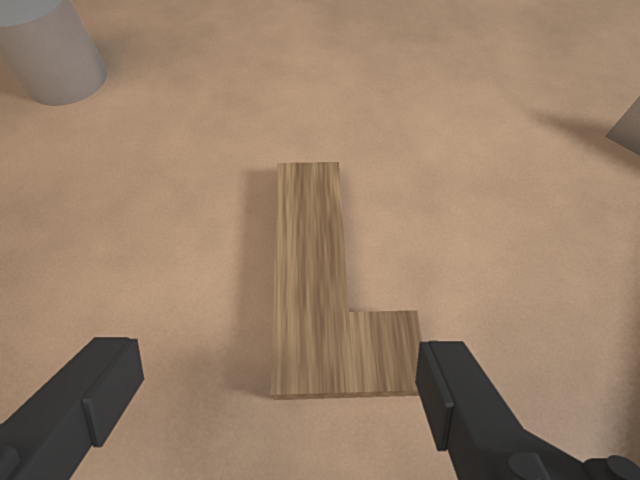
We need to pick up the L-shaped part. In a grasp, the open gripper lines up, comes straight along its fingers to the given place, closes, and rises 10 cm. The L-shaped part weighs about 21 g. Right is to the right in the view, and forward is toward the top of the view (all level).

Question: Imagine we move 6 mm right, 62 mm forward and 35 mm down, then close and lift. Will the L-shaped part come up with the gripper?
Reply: Yes.

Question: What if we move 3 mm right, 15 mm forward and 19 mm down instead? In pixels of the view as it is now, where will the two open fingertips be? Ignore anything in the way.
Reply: (187, 325) and (408, 327)

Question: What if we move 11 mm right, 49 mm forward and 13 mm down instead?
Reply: (221, 220) and (423, 222)
